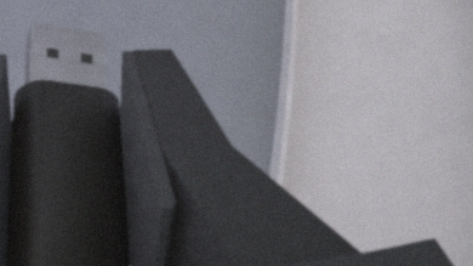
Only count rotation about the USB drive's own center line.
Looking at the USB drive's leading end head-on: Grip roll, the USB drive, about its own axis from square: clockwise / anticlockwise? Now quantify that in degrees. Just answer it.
Anticlockwise, 16 deg
